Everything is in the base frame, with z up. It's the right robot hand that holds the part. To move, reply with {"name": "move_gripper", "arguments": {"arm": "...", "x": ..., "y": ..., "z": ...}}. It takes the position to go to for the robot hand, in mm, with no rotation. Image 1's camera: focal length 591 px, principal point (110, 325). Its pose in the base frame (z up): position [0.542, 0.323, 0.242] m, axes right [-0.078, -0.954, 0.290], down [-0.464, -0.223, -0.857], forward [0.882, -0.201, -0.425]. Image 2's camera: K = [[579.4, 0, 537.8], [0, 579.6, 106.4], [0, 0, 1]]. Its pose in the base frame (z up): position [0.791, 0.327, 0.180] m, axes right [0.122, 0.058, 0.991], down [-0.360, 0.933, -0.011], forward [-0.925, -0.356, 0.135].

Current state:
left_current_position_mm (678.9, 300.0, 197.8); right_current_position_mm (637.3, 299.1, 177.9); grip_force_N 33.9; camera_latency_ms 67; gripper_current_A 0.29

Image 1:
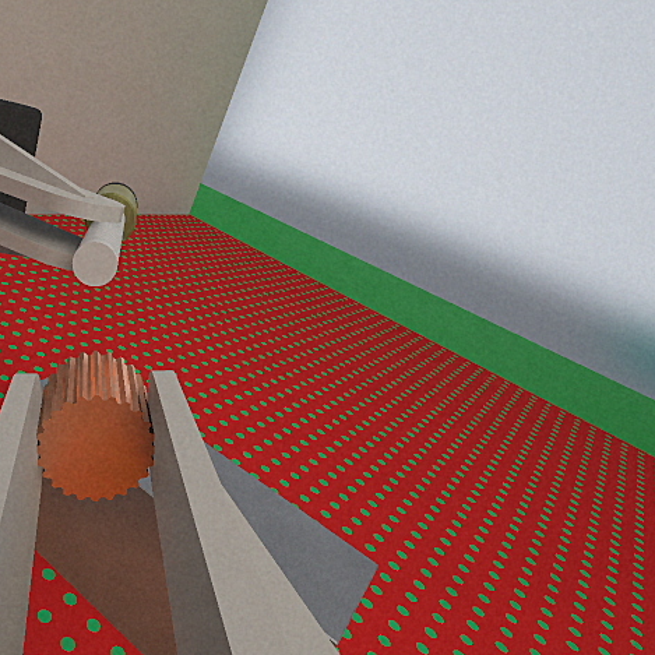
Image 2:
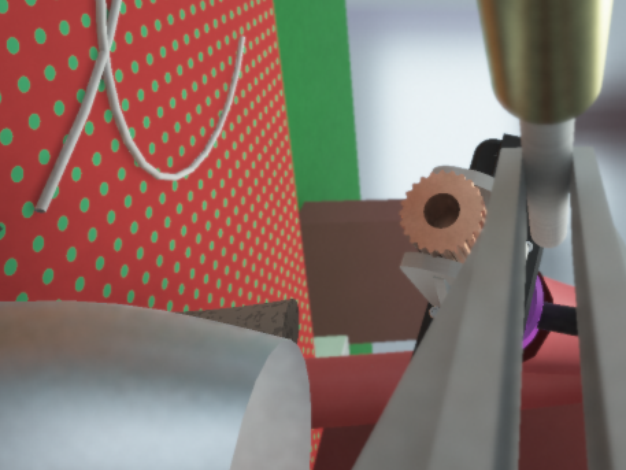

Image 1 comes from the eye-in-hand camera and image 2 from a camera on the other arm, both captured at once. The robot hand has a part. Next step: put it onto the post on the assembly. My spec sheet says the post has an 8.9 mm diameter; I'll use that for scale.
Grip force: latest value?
33.9 N

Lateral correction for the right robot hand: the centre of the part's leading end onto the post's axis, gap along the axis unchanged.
{"name": "move_gripper", "arguments": {"arm": "right", "x": 642.1, "y": 306.7, "z": 204.1}}
